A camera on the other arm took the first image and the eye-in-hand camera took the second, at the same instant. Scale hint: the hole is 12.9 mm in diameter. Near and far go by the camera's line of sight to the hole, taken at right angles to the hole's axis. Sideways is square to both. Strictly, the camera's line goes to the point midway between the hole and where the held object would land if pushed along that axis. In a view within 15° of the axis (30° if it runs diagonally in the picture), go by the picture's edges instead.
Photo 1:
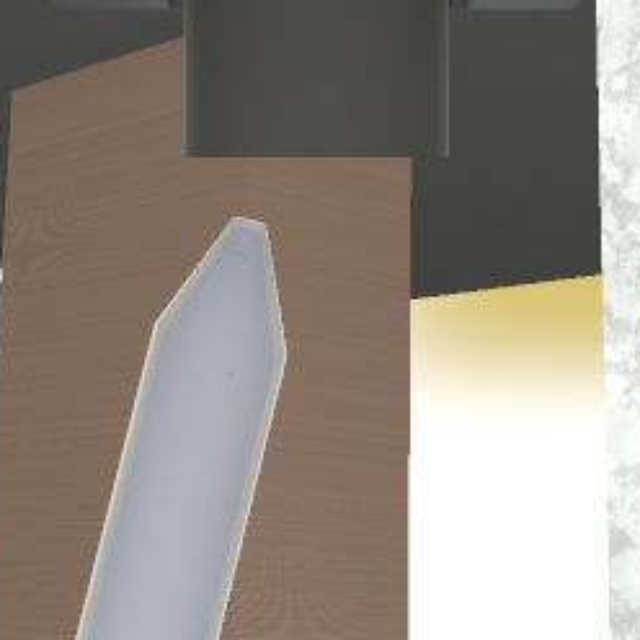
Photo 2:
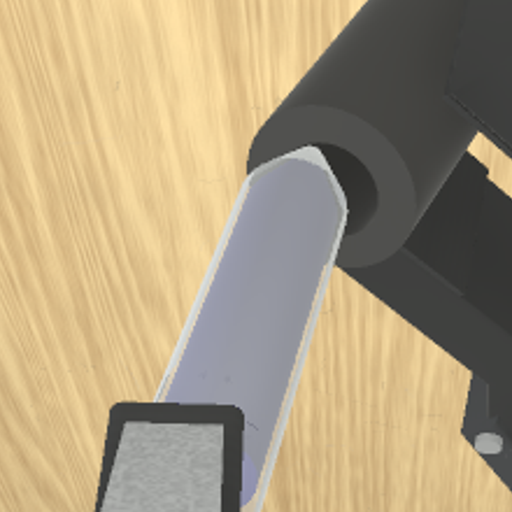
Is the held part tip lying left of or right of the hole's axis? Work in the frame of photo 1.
left
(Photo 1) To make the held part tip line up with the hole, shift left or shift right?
right
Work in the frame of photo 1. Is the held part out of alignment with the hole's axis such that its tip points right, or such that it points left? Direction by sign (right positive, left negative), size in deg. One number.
+14
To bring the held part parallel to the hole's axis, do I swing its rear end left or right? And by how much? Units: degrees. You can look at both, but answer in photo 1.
14 degrees right
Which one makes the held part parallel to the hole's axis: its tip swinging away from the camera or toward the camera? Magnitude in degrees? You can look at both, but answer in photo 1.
7 degrees toward
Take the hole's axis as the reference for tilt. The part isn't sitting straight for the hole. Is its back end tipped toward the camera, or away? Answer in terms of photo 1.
Toward
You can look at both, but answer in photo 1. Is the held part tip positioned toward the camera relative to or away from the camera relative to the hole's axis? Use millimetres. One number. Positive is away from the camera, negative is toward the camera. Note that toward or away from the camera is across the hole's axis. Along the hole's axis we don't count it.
+6
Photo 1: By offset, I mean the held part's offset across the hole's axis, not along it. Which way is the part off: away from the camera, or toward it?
away
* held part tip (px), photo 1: (250,220)
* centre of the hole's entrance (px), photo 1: (316,157)
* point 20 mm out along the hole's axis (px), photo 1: (315,390)
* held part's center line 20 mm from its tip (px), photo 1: (196,440)
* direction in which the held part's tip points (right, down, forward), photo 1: [0.24, -0.97, 0.09]
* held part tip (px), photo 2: (309,158)
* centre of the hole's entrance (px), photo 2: (329,190)
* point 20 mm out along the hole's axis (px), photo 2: (255,288)
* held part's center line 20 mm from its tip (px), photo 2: (275,256)
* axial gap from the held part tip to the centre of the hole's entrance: 6 mm
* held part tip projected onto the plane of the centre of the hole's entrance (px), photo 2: (330,131)
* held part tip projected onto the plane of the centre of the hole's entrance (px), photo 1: (250,157)
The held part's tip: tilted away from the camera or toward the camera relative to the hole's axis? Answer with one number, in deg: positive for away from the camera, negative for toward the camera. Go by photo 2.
+12
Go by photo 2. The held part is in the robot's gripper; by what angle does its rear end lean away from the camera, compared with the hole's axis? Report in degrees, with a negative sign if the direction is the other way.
-12
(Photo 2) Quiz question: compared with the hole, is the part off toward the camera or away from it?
Toward it
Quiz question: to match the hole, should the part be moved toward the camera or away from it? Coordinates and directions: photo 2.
Away from it
